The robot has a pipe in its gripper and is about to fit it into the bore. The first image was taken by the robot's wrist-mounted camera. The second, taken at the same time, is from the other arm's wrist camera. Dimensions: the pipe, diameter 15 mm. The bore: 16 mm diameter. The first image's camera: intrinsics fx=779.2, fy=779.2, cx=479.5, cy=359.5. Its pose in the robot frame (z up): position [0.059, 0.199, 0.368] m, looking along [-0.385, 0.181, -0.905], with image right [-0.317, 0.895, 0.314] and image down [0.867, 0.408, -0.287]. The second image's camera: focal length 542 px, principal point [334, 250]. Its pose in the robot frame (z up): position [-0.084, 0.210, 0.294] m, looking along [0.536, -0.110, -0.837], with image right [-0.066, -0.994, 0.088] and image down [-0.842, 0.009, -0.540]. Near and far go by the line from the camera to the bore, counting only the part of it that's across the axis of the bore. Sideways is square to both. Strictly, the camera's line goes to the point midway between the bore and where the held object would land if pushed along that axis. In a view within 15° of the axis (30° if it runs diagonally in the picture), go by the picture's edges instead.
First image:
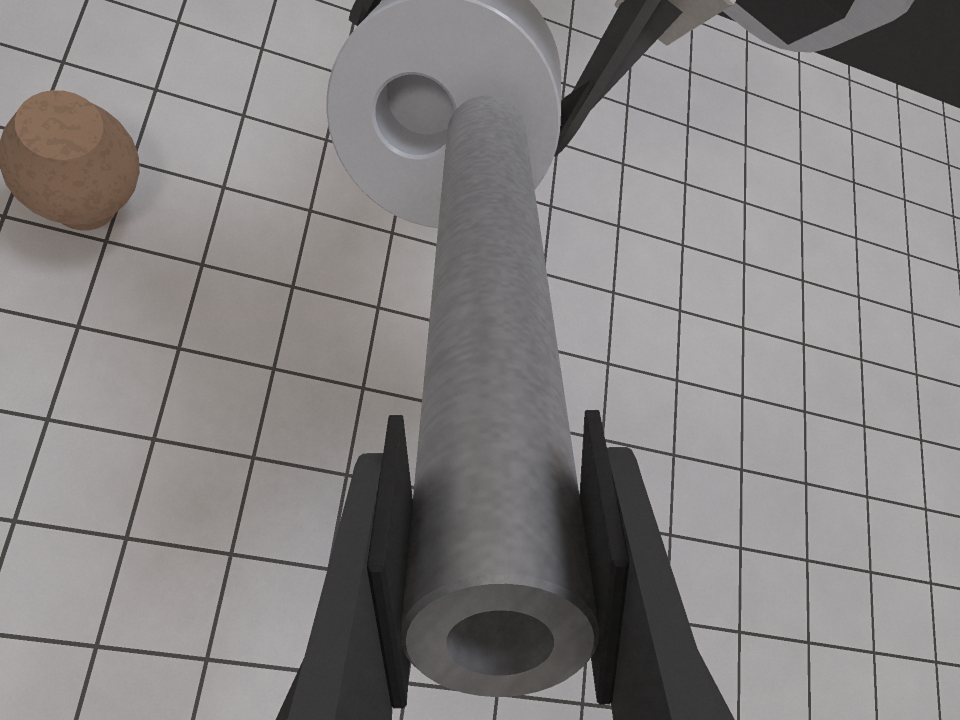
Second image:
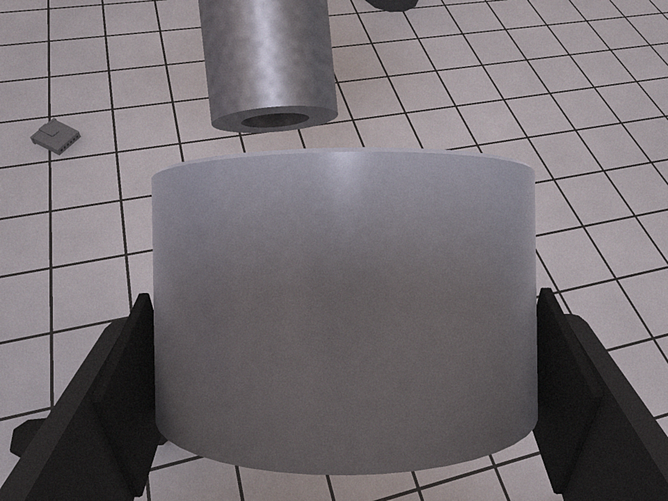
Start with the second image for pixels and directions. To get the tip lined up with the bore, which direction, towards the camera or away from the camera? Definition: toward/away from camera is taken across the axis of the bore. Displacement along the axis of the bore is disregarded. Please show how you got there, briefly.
The second image: tip at [275, 120], bore at [379, 181]
The first image: tip at [486, 135], bore at [414, 117]
Let g be the gap along the axis, d the offset away from the second image's camera, and s the offset to the right in the second image
s ≈ -13.0 mm
In the second image it looks 7.5 mm out along the axis: 0.99 g - 0.12 d - 0.01 s = 7.5
In the first image it looks -3.4 mm out along the axis: 0.35 g + 0.94 d - 0.06 s = -3.4
Solving: g = 6.6 mm, d = -6.9 mm
=> Away
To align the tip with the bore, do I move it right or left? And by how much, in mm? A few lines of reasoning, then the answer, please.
Tip at [275, 120], bore at [379, 181]
Gap along the axis ≈ 6.6 mm
Pushed straight in, it lands at [276, 175]
Its miss has a component of 103.2 px left
Scale that way ≈ 7.95 px/mm
Offset = 103.2 / 7.95 = 13.0 mm
=> Right, 13.0 mm
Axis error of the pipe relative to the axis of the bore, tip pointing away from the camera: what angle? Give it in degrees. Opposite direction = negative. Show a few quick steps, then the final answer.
Tip at [275, 120]
10 mm back along its center line: [266, 35]
If it were straight, that would be at [274, 36]
The difference has a component of 1.4 px towards the camera
At about 3.4 px/mm, that's 1.4 / 3.4 = 0.4 mm
Its tail end leans asin(0.4 / 10) = 2° that way, so its tip points away from the camera
=> 2
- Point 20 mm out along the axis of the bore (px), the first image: [396, 153]
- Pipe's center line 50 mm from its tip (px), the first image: [489, 262]
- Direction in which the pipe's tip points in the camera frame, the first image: [0.00, -0.58, 0.81]
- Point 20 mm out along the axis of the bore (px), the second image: [377, 29]
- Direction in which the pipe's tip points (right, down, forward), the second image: [0.10, 0.99, 0.05]
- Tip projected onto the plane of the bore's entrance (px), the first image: [489, 124]
